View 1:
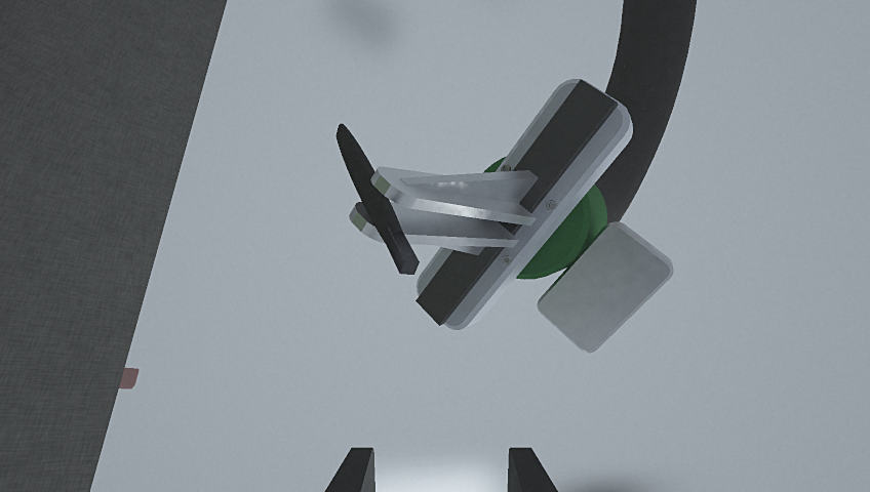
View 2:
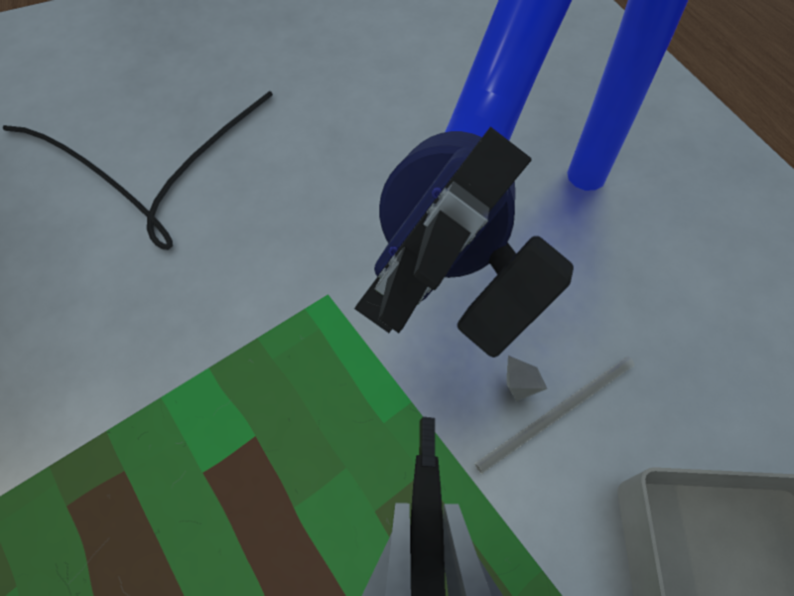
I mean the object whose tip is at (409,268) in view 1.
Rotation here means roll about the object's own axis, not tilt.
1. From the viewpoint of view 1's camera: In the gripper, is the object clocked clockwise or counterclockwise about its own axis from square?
Counterclockwise
